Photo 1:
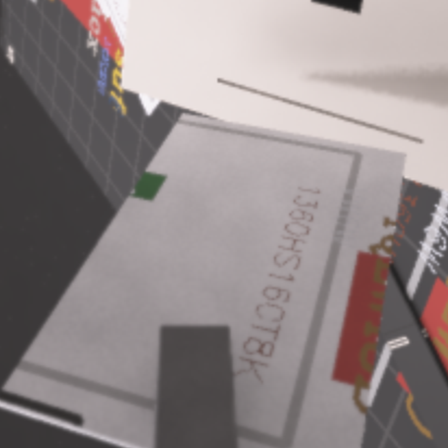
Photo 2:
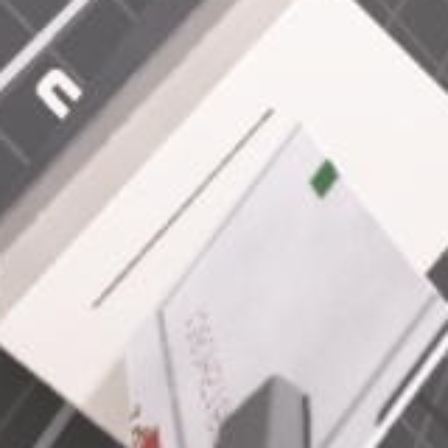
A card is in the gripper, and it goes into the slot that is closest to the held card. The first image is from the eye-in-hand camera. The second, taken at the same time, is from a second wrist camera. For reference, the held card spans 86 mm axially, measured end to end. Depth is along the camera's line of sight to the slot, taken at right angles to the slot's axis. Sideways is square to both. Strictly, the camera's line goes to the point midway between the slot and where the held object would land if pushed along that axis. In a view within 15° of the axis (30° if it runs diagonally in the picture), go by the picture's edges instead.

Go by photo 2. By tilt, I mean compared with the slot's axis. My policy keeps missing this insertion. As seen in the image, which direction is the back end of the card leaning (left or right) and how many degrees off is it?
Left, 3.9 degrees

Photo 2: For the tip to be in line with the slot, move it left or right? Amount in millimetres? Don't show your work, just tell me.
3 mm left

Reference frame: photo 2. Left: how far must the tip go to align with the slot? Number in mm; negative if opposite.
+3

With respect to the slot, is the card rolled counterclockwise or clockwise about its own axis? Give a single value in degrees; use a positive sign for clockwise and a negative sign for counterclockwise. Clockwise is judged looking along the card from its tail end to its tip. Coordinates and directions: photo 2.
-6.3
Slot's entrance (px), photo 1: (315, 109)
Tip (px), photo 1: (289, 133)
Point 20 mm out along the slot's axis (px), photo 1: (295, 149)
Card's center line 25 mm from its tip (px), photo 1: (264, 197)
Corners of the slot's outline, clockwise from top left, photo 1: (221, 79), (418, 138), (417, 142), (221, 83)
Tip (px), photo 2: (213, 231)
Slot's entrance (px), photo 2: (183, 207)
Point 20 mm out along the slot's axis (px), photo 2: (200, 241)
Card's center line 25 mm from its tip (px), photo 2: (232, 287)
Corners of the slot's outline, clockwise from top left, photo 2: (267, 111), (271, 115), (97, 307), (93, 303)
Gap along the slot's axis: 17 mm
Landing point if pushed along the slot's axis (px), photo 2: (198, 204)
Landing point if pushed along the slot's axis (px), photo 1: (307, 101)
